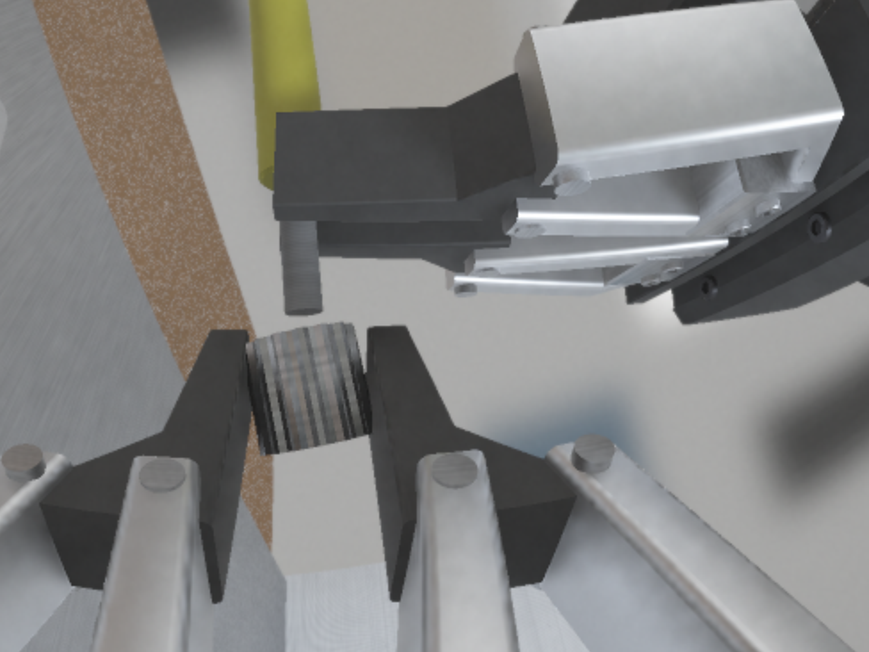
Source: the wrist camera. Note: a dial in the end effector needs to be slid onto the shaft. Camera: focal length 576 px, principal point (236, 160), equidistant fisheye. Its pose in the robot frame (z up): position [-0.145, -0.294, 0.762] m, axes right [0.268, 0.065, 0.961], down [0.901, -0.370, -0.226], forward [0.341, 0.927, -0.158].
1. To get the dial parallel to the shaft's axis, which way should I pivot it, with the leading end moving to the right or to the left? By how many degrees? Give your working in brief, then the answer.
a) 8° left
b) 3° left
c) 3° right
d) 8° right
Leading end at (297, 337)
10 mm back along its center line: (310, 402)
If it were straight, that would be at (301, 404)
The difference has a component of 9.5 px to the right
At about 6.89 px/mm, that's 9.5 / 6.89 = 1.4 mm
Its rear end leans asin(1.4 / 10) = 8° that way, so its leading end points to the left
So: d

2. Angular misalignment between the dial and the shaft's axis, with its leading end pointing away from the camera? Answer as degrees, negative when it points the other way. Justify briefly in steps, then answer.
If it were straight, the dial would be seen about 81° from end-on
It's seen about 81° from end-on
Its rear end leans 81 - 81 = 0°
So: 0

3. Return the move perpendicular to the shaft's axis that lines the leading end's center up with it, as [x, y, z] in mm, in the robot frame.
[-2.5, -2.5, 1.6]

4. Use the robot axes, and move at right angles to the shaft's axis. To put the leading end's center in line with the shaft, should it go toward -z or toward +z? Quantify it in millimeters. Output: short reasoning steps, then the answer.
Move to the right ≈ 1.1 mm, along [0.16, 0.01, 0.99]
Move further from the camera ≈ -3.7 mm, along [0.73, 0.67, -0.13]
z: 1.1 × 0.99 + -3.7 × -0.13 = 1.6 mm
So: 1.6 mm +z

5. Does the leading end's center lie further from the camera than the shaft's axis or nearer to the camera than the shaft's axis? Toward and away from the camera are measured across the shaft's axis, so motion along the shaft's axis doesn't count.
further

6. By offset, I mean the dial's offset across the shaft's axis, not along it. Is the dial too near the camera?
No
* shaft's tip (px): (303, 312)
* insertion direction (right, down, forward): [-0.03, -0.89, 0.45]
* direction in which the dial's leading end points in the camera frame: [-0.17, -0.87, 0.47]
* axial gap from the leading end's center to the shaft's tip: 3.1 mm
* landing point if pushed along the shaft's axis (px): (296, 317)
